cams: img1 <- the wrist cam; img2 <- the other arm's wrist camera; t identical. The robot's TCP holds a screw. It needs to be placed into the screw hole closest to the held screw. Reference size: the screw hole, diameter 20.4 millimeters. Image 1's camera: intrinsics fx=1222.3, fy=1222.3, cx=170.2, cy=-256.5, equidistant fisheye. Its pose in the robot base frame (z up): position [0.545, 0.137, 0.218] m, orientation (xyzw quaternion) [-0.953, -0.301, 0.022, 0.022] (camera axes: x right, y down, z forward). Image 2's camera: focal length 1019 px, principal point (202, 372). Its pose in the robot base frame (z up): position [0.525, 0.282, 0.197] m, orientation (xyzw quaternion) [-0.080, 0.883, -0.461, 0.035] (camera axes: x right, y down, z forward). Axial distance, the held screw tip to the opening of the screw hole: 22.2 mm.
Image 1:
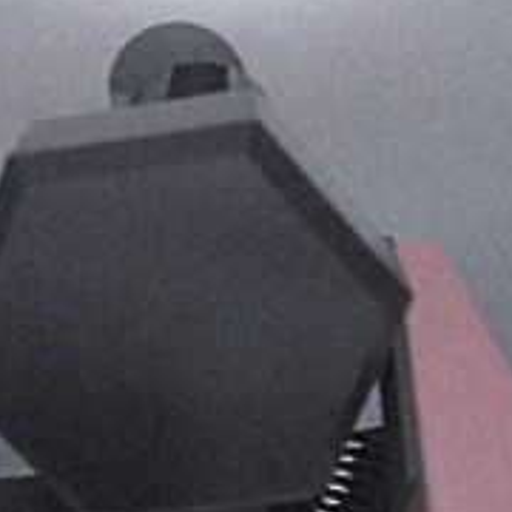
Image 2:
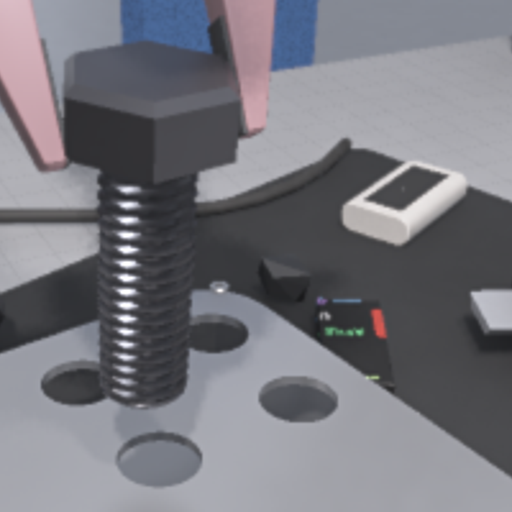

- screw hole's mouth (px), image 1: (177, 89)
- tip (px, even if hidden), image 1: (199, 133)
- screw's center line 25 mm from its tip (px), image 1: (192, 183)
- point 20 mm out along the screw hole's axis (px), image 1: (174, 124)
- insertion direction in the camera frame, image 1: [0.03, 0.05, 1.00]
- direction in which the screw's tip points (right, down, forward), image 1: [0.06, 0.09, 0.99]
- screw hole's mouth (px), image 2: (159, 458)
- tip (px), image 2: (143, 383)
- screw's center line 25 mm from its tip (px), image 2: (145, 287)
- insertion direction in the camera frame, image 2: [-0.01, 0.82, 0.57]
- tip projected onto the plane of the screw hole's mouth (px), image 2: (145, 460)
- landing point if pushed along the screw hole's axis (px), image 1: (200, 93)
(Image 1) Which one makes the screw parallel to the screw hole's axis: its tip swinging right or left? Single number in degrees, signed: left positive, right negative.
1
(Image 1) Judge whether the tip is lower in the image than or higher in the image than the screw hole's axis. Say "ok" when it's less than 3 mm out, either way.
ok
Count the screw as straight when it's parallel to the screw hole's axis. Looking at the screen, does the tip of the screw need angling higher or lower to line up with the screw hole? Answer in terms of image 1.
Higher
